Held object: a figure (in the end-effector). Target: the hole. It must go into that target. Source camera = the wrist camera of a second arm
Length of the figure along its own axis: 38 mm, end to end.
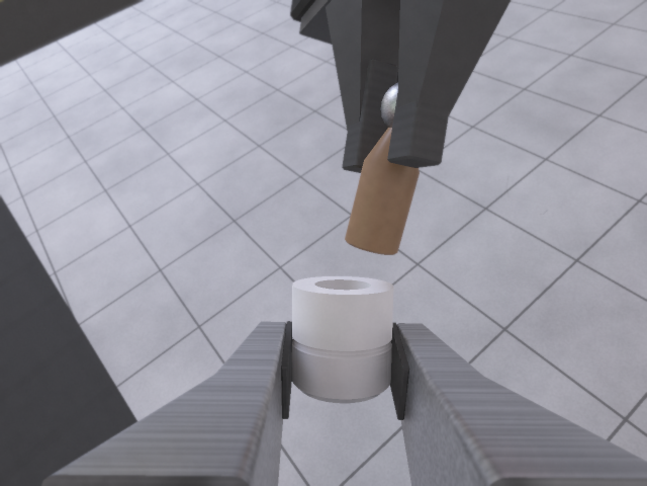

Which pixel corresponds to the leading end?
(370, 247)

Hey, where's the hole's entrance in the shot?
(342, 284)

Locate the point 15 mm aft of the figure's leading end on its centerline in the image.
(386, 184)

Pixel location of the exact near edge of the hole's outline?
(341, 289)

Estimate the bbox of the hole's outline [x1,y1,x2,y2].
[314, 279, 370, 289]

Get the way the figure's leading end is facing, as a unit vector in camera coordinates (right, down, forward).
[-0.23, 0.95, 0.20]

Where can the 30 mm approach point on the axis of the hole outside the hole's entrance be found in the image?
(345, 153)

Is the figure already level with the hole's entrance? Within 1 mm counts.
no

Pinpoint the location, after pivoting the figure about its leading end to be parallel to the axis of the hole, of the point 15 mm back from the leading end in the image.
(372, 183)

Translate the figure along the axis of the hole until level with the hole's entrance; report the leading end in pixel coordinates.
(369, 283)

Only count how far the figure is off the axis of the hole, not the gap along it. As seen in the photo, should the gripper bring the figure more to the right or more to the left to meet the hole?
It should bring it more to the left.

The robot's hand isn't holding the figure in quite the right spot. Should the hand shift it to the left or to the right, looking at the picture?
It should shift it to the left.

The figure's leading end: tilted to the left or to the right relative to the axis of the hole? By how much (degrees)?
left, 13°

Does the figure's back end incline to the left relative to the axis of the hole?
no
